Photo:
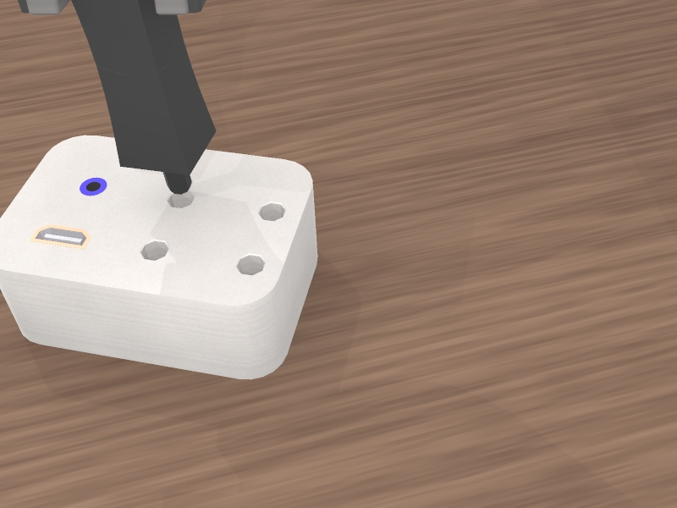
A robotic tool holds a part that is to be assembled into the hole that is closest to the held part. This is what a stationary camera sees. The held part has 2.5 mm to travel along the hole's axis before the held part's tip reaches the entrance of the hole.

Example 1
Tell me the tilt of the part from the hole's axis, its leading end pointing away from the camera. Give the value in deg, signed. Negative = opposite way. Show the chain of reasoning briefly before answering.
If it were straight, the part would be seen about 49° from end-on
It's seen about 51° from end-on
Its rear end leans 51 - 49 = 2° further from the camera, so its leading end points nearer to the camera
Answer: -2
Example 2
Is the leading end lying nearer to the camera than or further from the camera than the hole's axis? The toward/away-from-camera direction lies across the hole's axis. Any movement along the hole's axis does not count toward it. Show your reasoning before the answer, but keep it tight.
Leading end at (180, 188), hole at (180, 198)
Gap along the axis ≈ 2.5 mm
Pushed straight in, it lands at (182, 194)
Its miss has a component of 3.7 px further from the camera
Scale that way ≈ 2.25 px/mm
Offset = 3.7 / 2.25 = 1.6 mm
Answer: Further
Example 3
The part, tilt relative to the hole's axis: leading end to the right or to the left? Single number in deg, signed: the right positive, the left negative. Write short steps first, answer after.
Leading end at (180, 188)
50 mm back along its center line: (136, 38)
If it were straight, that would be at (148, 39)
The difference has a component of 11.3 px to the left
At about 4.05 px/mm, that's 11.3 / 4.05 = 2.8 mm
Its rear end leans asin(2.8 / 50) = 3° that way, so its leading end points to the right
Answer: 3
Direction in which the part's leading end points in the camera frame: [0.09, 0.70, 0.71]
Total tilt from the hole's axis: 4°
